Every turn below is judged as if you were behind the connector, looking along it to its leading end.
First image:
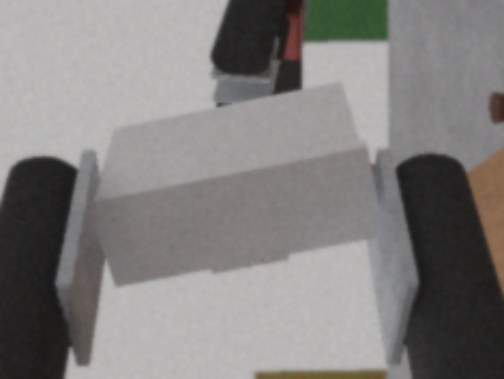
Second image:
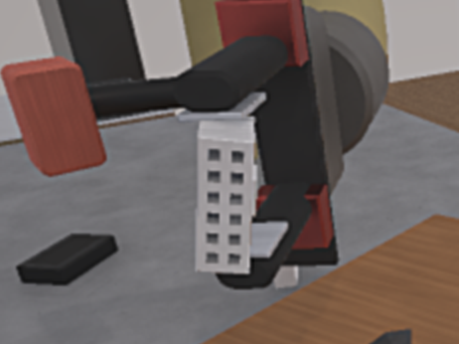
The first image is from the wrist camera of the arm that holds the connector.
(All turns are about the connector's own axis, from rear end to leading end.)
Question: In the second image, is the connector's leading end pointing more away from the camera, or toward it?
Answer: Toward
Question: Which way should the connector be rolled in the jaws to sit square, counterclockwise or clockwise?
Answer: Clockwise
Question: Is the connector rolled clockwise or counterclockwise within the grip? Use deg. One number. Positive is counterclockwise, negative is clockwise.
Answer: 13
